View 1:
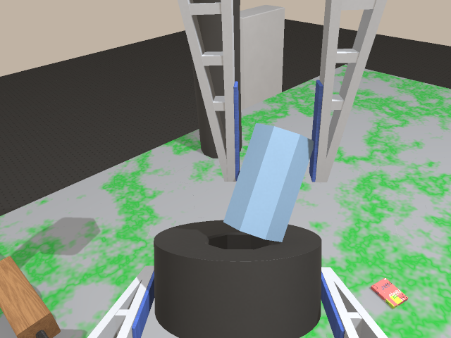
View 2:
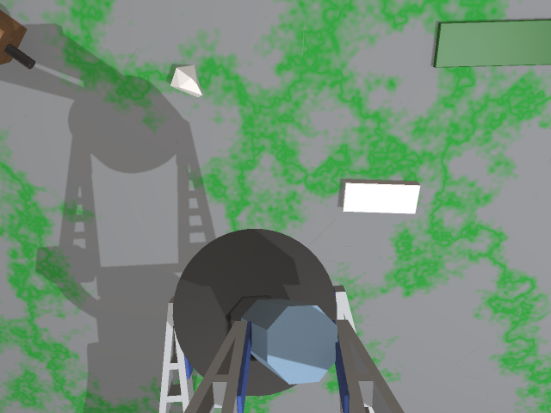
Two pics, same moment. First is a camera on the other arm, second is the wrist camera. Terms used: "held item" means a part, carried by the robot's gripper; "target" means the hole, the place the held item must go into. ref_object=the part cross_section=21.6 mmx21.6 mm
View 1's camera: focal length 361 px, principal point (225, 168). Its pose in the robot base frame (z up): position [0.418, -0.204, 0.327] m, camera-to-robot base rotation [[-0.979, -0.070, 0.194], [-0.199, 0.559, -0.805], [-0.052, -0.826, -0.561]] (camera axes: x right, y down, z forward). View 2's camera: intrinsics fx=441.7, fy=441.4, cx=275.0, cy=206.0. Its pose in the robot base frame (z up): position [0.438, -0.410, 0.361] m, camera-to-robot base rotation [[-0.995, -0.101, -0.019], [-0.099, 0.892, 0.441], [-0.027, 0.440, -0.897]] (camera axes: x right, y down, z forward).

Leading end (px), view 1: (252, 229)
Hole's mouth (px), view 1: (239, 240)
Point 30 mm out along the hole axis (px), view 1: (239, 157)
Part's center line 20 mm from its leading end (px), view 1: (269, 177)
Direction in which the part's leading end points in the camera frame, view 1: [-0.31, 0.95, 0.02]
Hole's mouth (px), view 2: (257, 327)
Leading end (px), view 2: (269, 329)
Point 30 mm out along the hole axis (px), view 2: (250, 346)
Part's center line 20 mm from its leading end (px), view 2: (286, 336)
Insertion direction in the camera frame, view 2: [0.03, 0.09, 1.00]
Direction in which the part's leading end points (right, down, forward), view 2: [-0.28, 0.15, 0.95]
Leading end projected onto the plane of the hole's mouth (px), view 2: (270, 327)
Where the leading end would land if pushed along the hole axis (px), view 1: (252, 240)
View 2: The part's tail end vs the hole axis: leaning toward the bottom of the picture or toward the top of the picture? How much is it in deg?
Up, 4°
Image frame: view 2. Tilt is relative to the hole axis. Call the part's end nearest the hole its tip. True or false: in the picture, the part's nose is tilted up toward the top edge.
False
